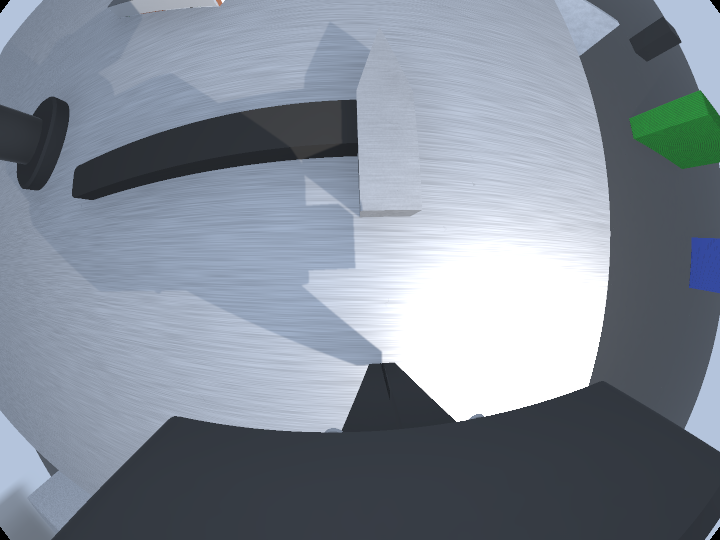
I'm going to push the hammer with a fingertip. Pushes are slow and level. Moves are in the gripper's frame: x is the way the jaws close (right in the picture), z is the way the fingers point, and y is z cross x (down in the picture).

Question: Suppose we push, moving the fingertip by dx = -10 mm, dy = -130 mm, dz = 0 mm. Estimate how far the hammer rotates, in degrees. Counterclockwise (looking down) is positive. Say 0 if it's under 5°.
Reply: 0

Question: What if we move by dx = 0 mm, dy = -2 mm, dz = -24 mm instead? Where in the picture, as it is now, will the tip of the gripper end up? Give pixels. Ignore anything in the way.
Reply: (386, 389)

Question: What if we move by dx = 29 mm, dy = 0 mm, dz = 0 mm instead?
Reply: (439, 363)
